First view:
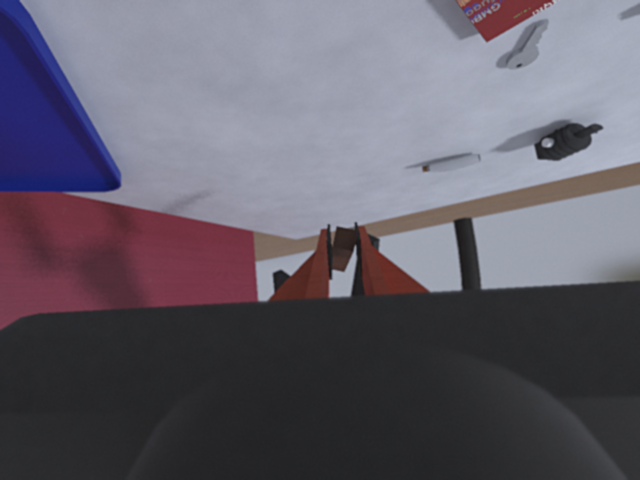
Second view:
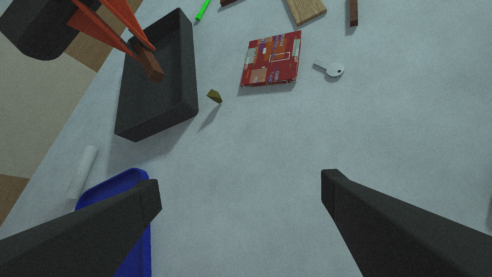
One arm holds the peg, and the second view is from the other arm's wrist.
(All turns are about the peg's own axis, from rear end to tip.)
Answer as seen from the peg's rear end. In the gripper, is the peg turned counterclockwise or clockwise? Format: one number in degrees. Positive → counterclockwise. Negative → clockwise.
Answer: -15
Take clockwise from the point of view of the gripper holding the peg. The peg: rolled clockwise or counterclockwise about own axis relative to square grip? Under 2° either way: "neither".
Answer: clockwise
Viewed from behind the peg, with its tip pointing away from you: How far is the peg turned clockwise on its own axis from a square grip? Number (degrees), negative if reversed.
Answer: 15
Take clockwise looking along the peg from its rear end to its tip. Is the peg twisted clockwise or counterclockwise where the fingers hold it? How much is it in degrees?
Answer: clockwise, 15°
